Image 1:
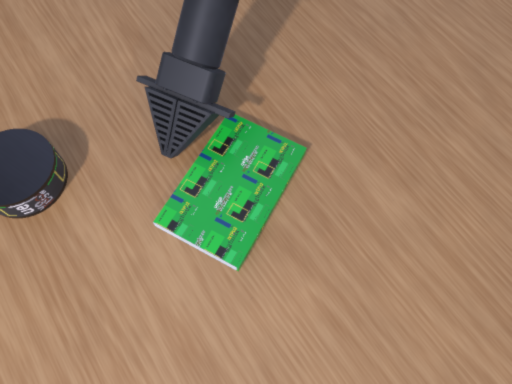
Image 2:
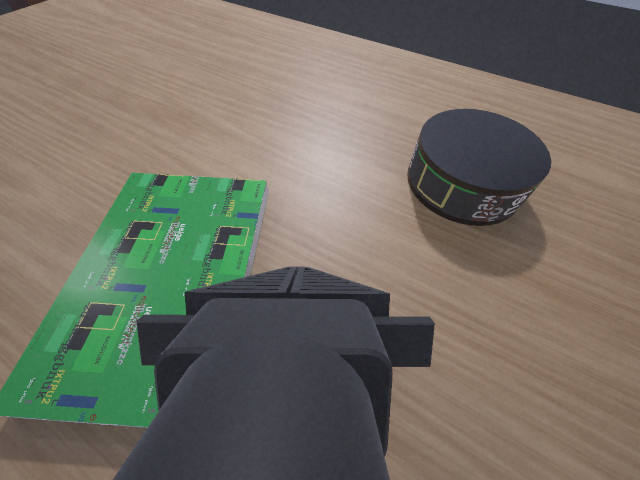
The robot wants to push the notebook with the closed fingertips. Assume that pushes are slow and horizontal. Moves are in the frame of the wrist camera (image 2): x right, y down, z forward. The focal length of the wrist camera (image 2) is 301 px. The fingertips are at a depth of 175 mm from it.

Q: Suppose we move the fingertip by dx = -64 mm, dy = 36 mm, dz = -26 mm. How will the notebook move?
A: It slides, and turns clockwise by about 25° (seen from above).
